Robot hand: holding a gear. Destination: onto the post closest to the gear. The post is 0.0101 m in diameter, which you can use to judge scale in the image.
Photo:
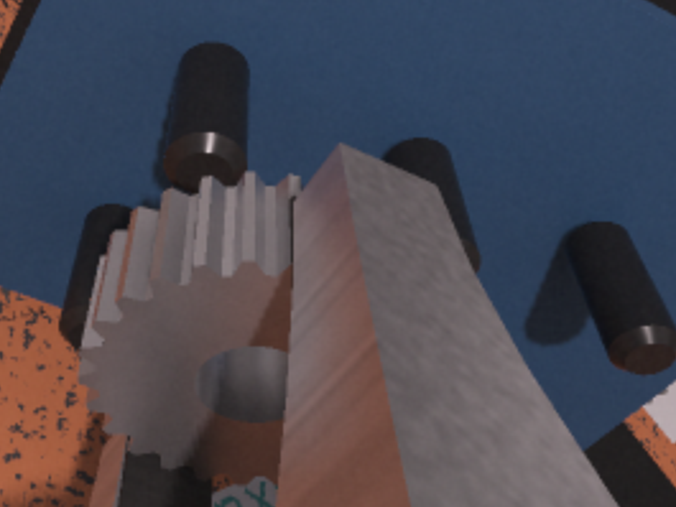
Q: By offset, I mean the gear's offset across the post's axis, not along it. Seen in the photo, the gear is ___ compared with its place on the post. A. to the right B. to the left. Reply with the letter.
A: A
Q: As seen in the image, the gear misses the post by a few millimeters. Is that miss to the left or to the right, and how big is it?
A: To the right, 6.1 mm
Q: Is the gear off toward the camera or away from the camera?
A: toward the camera
